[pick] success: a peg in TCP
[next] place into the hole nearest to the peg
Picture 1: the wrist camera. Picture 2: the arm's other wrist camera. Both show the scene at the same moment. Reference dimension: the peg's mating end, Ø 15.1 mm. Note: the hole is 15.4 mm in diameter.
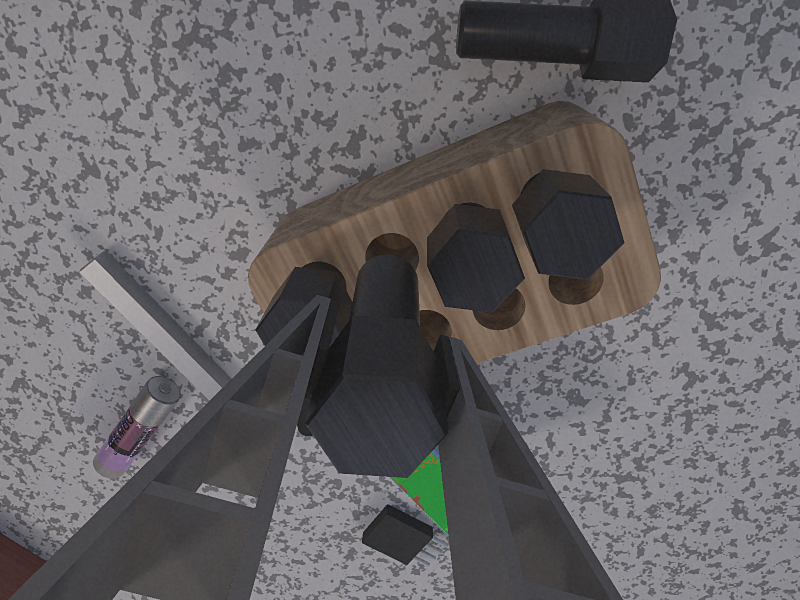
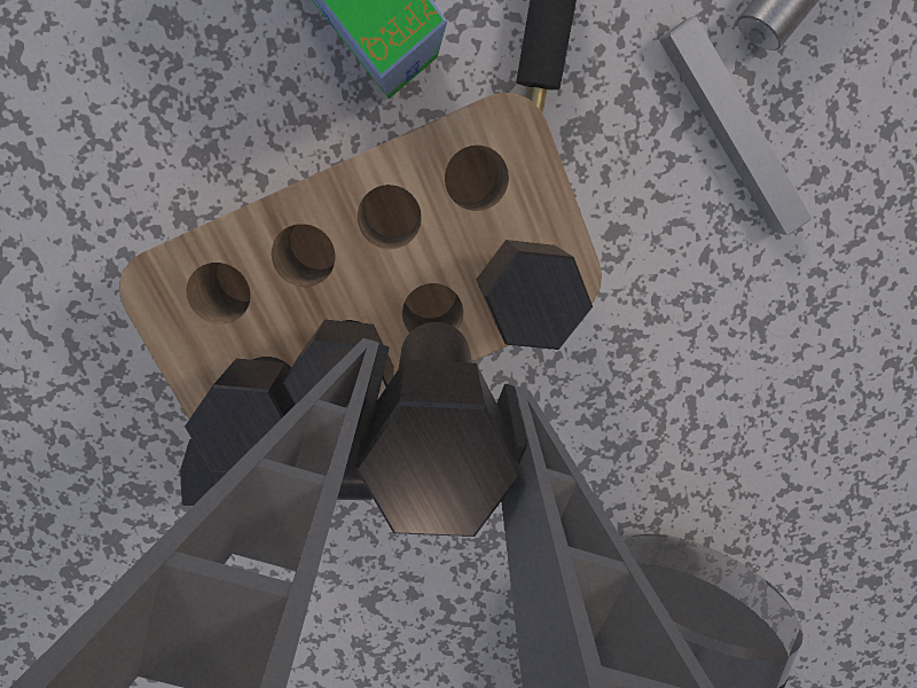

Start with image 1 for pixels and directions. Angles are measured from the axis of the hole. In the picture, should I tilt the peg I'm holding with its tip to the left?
No
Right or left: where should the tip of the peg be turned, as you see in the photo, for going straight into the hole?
right
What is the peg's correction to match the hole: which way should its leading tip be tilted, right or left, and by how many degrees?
Right, 1.7 degrees
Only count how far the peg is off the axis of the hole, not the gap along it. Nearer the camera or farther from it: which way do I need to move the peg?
Farther from it.
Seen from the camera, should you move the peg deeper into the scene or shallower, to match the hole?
Deeper
